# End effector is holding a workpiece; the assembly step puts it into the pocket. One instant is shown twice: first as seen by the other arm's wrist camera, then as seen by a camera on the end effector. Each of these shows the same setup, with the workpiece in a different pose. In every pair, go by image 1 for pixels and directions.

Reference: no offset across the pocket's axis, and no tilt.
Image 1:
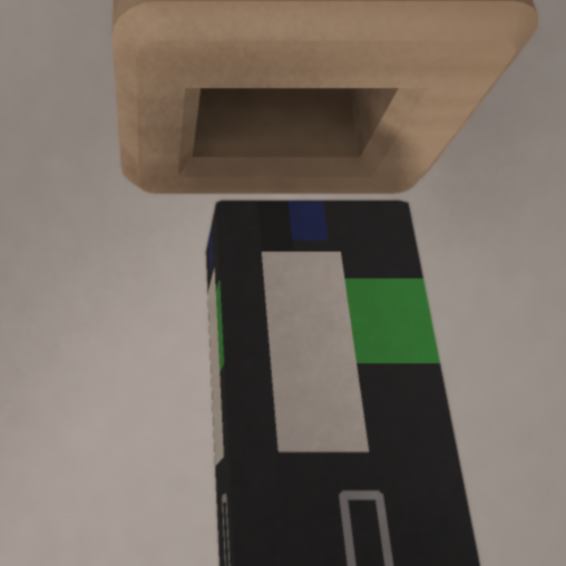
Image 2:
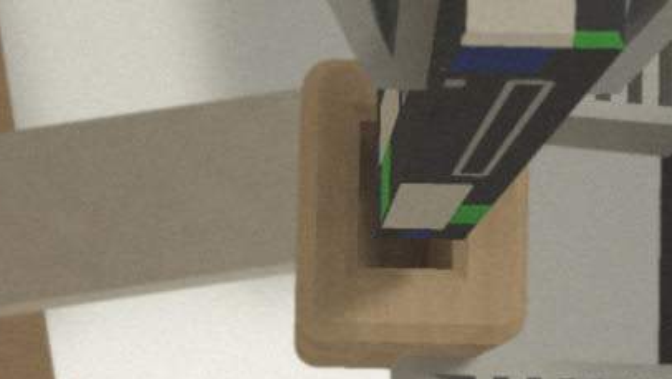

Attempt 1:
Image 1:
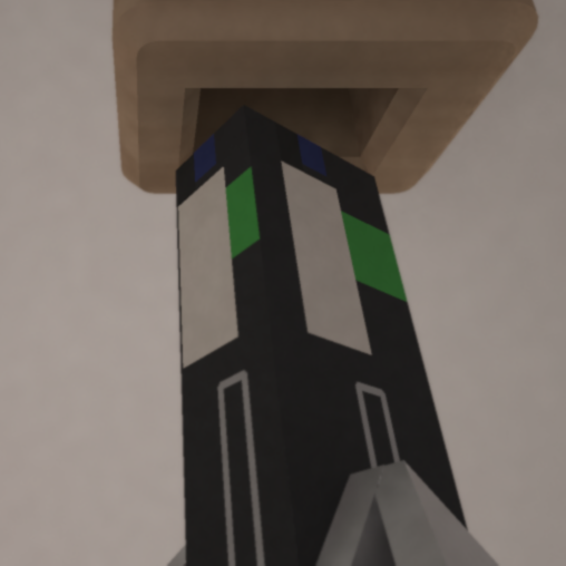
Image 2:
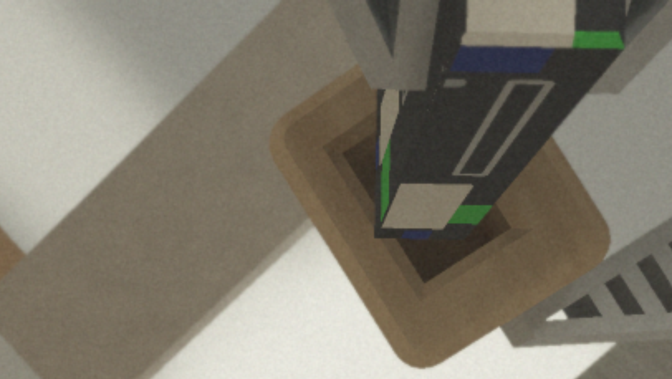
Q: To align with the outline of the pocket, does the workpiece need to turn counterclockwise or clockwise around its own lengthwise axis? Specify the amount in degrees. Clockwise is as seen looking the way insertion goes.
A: counterclockwise, 33 degrees
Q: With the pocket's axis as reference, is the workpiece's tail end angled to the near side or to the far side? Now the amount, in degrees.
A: near side, 10 degrees
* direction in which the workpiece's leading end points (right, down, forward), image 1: [0.01, -0.83, 0.56]

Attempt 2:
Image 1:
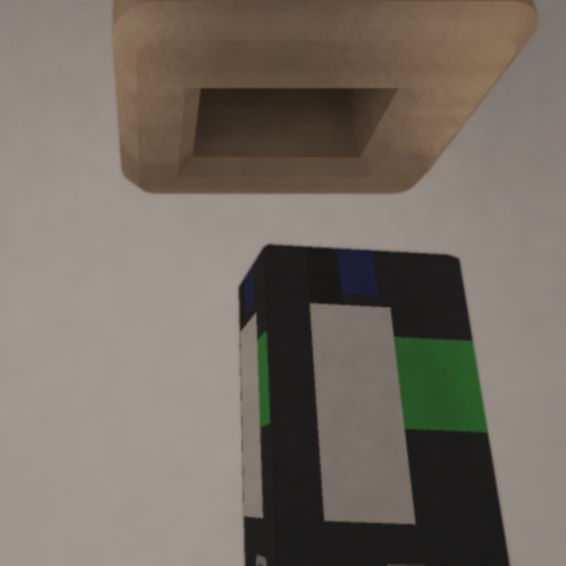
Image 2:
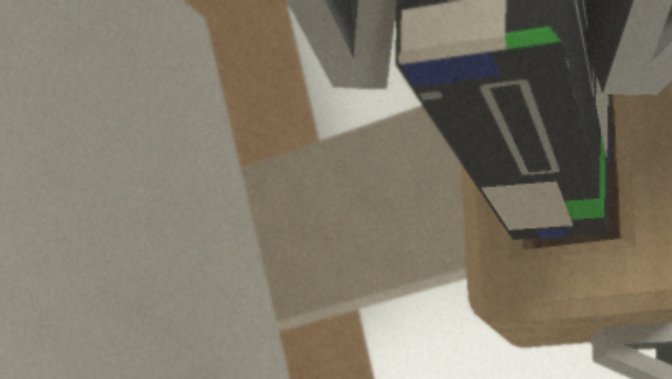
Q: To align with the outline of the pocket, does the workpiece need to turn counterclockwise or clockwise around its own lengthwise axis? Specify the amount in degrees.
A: counterclockwise, 4 degrees
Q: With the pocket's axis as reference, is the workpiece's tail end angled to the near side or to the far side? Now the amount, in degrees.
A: far side, 2 degrees
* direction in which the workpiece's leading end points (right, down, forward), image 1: [0.03, -0.93, 0.37]

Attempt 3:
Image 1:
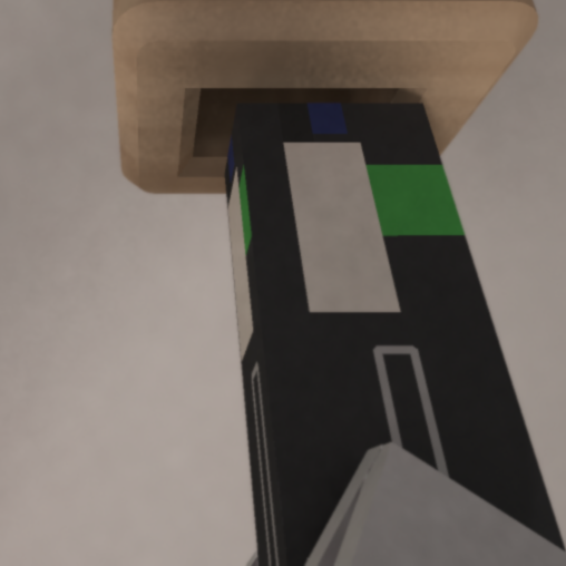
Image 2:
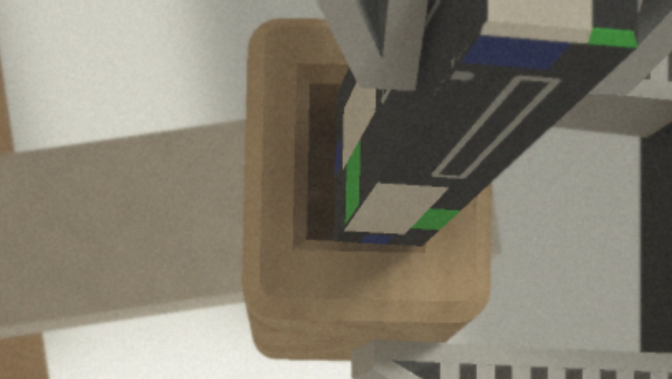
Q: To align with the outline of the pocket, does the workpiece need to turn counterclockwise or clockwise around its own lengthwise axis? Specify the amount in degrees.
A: 0 degrees
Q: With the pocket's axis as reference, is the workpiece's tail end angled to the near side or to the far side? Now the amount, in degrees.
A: near side, 6 degrees
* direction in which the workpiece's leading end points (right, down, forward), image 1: [0.00, -0.86, 0.51]

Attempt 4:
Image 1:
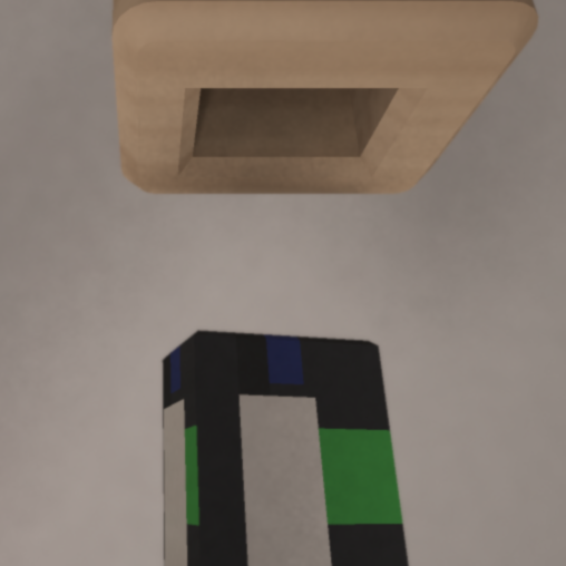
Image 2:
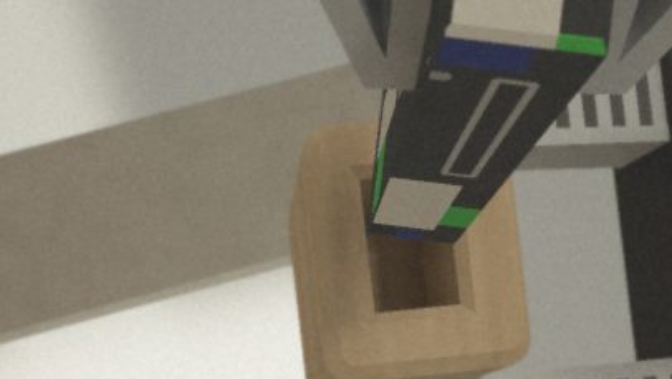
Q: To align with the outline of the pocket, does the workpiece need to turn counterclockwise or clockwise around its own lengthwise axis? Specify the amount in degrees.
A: counterclockwise, 13 degrees
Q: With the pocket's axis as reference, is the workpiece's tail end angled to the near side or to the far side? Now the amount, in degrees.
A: far side, 3 degrees
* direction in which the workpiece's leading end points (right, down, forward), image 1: [0.00, -0.93, 0.36]
